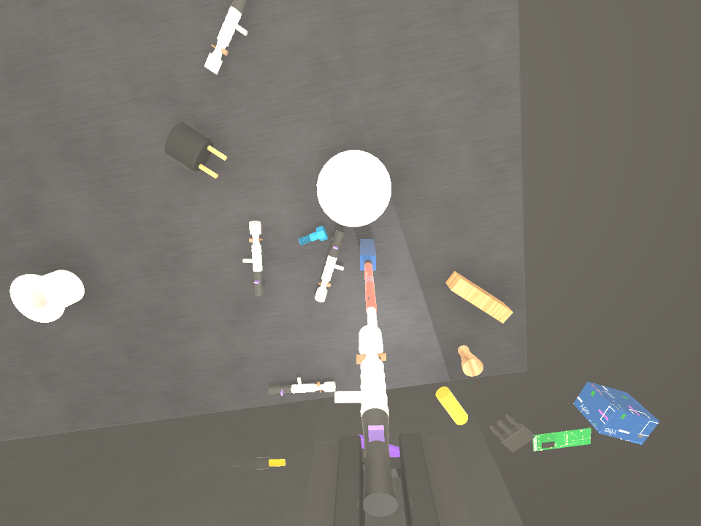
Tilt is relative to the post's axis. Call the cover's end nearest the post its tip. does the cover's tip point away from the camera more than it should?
no

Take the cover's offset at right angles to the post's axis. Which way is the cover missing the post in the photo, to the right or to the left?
It's missing it to the left.

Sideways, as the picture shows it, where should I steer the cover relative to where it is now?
Further right

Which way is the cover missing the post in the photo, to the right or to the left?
It's missing it to the left.

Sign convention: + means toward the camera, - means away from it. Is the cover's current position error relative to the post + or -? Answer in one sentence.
The error is +.
